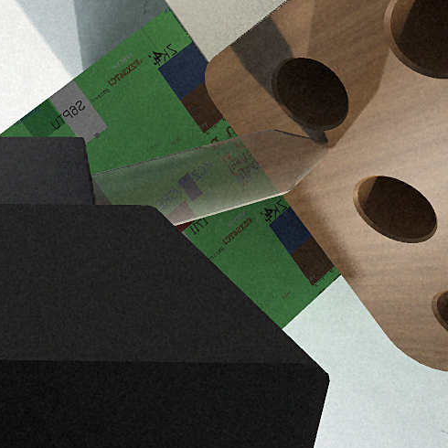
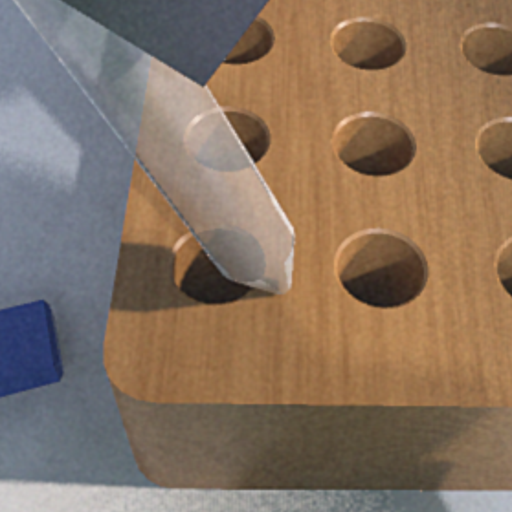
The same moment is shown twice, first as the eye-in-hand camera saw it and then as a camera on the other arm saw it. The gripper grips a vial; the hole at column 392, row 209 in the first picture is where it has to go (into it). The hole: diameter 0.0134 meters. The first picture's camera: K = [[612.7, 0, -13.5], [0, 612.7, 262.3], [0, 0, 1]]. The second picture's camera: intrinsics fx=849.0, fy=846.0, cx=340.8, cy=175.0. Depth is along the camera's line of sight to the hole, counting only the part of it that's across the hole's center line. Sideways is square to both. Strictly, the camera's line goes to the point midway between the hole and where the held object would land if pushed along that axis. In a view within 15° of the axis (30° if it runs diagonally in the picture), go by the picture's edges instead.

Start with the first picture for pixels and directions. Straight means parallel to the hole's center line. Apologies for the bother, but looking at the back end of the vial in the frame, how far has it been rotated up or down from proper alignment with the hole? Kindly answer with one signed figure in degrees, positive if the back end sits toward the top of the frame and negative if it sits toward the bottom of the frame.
+20°

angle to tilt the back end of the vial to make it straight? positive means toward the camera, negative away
-11°

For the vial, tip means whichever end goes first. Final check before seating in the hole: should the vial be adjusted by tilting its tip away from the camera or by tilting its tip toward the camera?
It should be adjusted by tilting its tip 11° toward the camera.

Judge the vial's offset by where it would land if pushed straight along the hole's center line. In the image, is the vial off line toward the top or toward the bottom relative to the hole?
Toward the top

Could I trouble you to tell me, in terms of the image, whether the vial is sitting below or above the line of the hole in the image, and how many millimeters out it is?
Above, 15.5 mm
